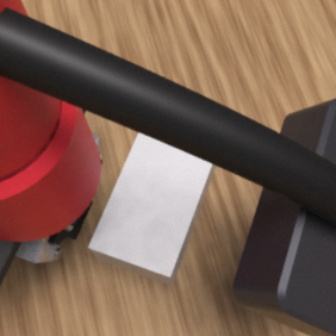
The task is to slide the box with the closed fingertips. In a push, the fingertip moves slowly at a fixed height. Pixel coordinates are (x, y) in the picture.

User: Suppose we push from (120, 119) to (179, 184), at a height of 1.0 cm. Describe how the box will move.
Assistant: It slides, and turns clockwise by about 25° (seen from above).
